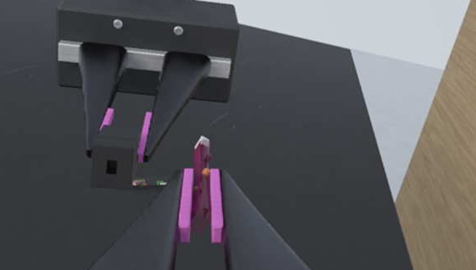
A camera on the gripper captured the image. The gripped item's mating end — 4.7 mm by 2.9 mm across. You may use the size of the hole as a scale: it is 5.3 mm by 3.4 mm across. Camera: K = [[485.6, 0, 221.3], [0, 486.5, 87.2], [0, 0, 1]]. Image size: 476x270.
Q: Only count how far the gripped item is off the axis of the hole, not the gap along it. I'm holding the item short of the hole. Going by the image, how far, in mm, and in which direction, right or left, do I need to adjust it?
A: 29 mm, left

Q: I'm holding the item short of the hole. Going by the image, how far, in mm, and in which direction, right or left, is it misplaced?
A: 29 mm, right

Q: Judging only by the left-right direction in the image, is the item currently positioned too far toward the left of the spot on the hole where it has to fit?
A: No

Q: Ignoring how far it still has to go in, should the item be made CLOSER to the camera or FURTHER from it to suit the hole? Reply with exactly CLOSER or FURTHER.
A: FURTHER

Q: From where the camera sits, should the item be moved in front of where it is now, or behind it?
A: behind

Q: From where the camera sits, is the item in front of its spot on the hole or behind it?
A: in front

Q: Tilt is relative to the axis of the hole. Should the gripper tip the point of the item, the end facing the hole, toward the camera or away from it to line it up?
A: Toward the camera

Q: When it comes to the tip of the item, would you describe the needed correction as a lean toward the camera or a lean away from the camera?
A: Toward

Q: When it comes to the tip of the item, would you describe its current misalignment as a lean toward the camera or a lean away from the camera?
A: Away

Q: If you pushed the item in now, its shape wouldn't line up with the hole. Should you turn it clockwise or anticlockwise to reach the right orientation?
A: Turn it anticlockwise.

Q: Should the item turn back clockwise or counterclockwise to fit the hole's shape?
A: counterclockwise

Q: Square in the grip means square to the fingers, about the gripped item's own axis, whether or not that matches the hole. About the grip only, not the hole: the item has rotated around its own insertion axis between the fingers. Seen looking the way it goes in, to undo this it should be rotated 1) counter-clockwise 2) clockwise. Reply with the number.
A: 1

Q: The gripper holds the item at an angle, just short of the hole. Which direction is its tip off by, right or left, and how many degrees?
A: Right, 2 degrees

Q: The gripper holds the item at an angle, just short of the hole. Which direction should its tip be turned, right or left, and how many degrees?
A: Left, 2 degrees

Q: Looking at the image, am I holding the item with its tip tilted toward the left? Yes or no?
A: No
